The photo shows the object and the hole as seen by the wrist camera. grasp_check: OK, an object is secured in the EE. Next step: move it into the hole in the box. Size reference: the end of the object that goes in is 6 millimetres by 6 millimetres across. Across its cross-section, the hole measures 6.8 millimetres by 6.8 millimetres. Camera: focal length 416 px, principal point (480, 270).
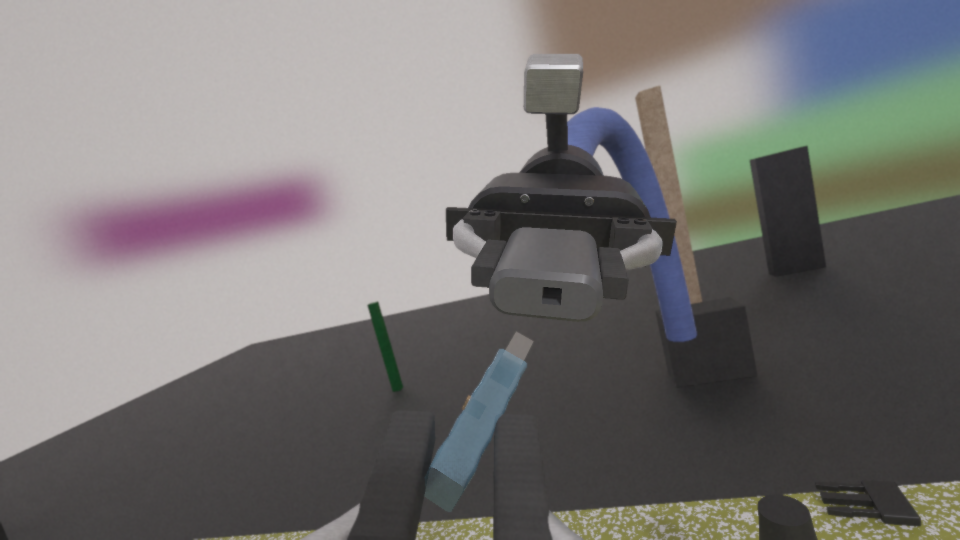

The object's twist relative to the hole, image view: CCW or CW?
CW

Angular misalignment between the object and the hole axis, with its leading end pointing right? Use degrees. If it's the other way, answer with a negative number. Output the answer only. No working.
11.2

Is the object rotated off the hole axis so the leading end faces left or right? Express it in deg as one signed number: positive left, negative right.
-11.2

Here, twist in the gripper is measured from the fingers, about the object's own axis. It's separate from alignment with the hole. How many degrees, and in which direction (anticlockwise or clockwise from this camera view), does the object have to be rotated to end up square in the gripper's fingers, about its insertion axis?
19.5°, anticlockwise

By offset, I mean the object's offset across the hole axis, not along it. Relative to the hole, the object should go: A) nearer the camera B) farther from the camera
A

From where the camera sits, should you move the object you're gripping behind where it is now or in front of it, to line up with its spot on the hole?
In front

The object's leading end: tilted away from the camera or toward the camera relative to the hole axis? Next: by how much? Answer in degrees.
6.2° toward

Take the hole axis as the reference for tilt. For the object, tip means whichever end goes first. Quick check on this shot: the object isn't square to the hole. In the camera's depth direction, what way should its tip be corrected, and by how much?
Away from the camera, 6.2°

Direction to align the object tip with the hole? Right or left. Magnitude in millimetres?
7 mm right

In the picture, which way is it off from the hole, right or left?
left
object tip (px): (521, 342)
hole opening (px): (551, 296)
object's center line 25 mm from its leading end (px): (490, 398)
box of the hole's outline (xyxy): [541, 286, 562, 305]
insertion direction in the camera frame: [0.20, -0.38, 0.90]
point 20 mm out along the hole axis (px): (548, 324)
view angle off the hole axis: 26.2°
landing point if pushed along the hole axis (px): (529, 303)
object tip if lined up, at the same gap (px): (547, 335)
